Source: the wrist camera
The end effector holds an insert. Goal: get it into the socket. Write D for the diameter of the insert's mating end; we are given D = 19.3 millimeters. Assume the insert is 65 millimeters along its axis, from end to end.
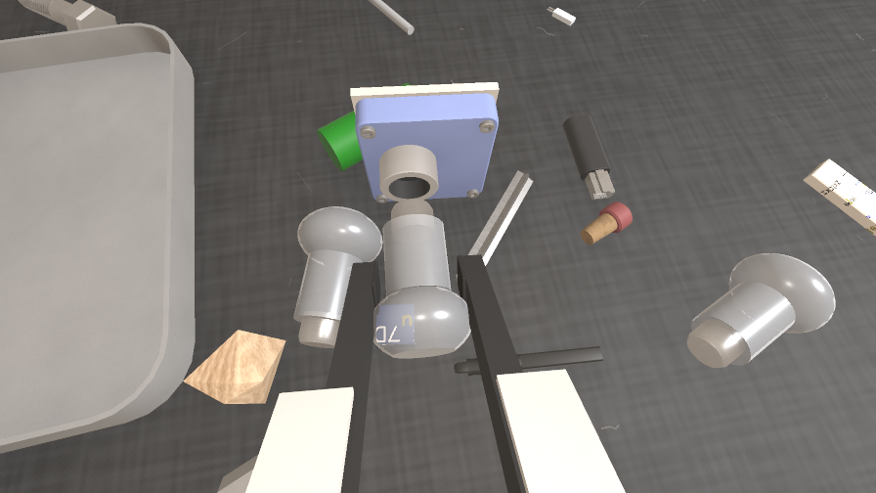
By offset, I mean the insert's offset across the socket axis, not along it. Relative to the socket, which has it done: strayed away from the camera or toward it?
toward
